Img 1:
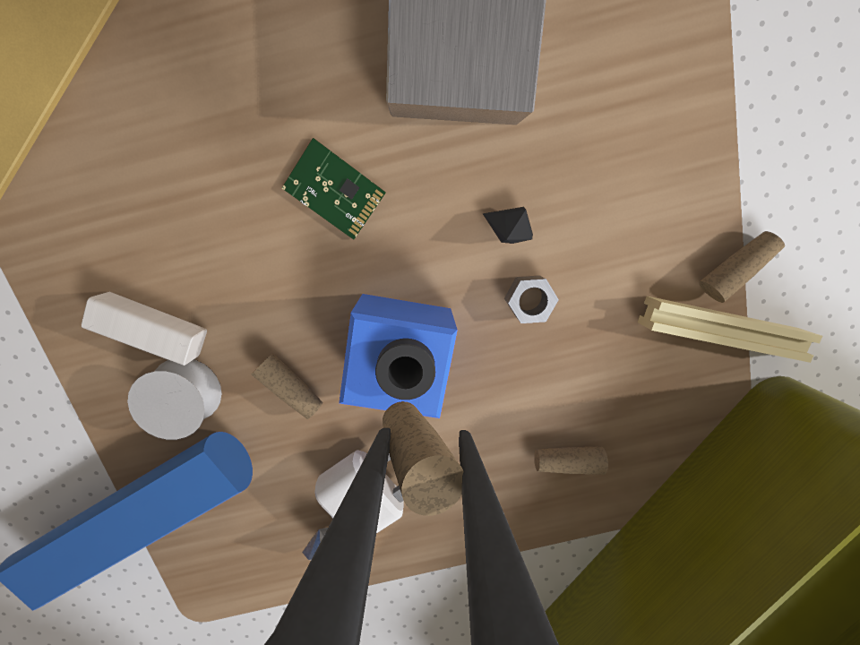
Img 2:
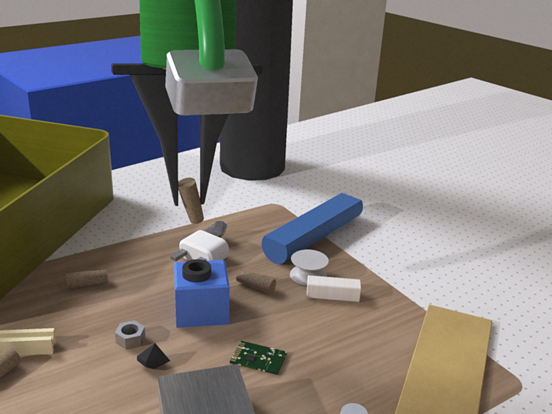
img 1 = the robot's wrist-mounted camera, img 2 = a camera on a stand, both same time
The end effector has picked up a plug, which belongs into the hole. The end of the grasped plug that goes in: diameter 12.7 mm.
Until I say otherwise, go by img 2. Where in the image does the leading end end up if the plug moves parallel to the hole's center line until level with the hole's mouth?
[197, 269]

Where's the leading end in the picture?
[197, 219]

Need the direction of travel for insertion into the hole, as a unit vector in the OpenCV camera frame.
[-0.05, 0.89, 0.46]

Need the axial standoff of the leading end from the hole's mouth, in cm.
4.33 cm

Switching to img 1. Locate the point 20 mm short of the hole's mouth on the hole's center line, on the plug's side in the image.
[403, 395]

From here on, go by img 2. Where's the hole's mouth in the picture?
[196, 266]

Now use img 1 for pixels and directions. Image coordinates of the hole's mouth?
[405, 372]

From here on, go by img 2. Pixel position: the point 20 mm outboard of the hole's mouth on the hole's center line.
[196, 244]

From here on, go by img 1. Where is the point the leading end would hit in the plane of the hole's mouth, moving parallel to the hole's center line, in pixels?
[405, 363]

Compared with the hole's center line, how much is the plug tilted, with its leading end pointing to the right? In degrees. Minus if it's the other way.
-14

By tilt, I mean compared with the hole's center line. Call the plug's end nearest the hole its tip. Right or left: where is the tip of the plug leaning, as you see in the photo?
left

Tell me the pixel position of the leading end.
[401, 419]

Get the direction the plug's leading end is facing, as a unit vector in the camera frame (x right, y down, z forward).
[-0.27, -0.20, 0.94]

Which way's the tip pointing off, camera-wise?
Away from the camera.

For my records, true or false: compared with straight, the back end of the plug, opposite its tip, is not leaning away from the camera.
True

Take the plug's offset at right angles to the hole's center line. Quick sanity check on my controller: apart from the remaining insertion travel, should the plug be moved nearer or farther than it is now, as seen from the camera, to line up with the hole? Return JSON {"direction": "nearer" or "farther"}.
{"direction": "farther"}

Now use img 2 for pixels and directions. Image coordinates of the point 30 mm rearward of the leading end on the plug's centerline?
[187, 186]

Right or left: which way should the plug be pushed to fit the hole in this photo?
It should be pushed to the left.

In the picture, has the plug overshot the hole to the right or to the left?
It has overshot to the right.
